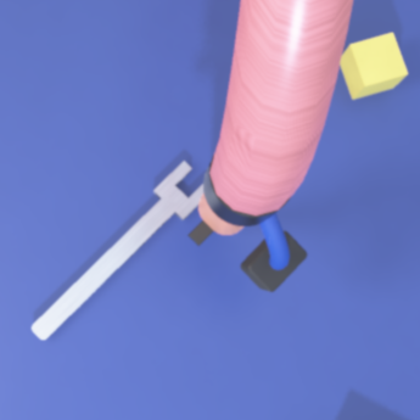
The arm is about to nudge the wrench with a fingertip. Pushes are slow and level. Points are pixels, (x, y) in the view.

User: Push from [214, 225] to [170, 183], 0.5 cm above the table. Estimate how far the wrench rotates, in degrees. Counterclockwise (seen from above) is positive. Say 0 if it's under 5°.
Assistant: 17
